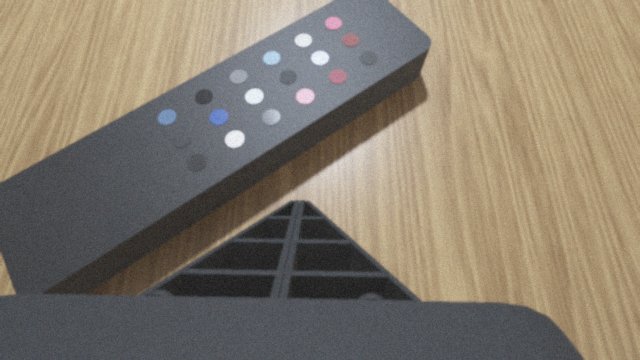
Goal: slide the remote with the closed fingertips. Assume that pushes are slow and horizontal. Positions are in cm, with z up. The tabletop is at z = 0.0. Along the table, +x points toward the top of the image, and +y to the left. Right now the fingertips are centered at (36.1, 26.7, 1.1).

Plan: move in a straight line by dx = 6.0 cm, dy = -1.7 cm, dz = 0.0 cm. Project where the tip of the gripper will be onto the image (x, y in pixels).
(342, 79)

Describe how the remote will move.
It slides, and turns counterclockwise by about 10° (seen from above).

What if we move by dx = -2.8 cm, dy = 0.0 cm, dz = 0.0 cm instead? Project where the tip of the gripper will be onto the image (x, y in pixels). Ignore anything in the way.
(298, 294)

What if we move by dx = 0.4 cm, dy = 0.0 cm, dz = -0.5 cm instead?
(301, 206)
